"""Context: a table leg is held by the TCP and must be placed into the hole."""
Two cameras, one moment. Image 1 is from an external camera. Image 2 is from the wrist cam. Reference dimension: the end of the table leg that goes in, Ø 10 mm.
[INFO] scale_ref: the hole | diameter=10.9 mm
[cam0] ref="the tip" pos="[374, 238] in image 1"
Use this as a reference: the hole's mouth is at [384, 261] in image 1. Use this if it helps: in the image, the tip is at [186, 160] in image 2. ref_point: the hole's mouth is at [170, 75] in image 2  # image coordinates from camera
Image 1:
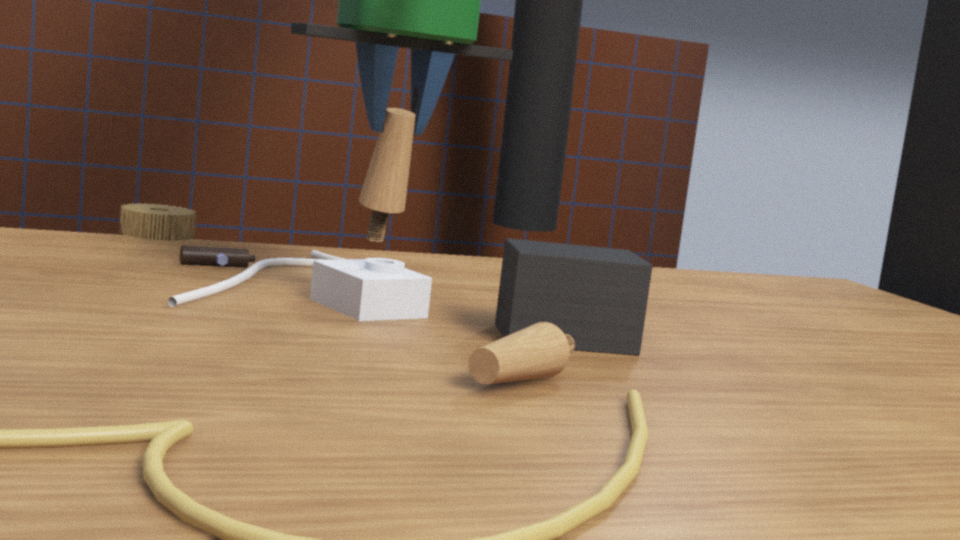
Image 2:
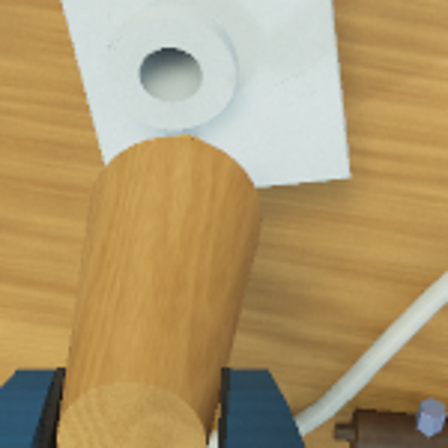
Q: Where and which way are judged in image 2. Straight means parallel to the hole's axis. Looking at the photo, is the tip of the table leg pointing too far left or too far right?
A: It's pointing too far right.

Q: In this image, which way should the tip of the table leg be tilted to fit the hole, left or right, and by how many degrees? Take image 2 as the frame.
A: Left, 2 degrees

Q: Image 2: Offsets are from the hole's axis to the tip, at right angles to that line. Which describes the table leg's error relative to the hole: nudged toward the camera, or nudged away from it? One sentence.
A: It's nudged away from the camera.

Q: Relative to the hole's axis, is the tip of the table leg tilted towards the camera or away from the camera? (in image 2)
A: away
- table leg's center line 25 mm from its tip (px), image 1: [383, 197]
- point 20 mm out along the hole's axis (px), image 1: [388, 226]
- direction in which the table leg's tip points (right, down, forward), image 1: [-0.22, 0.92, 0.33]
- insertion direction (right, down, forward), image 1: [-0.12, 0.98, 0.16]
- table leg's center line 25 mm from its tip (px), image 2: [172, 230]
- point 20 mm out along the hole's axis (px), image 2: [161, 143]
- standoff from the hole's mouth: 11.1 mm
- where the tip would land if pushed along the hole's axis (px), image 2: [190, 123]
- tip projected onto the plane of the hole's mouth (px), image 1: [372, 258]

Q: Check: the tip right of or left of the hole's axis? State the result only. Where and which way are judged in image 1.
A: left

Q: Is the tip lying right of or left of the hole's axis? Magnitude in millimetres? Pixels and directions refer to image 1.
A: 6.9 mm left
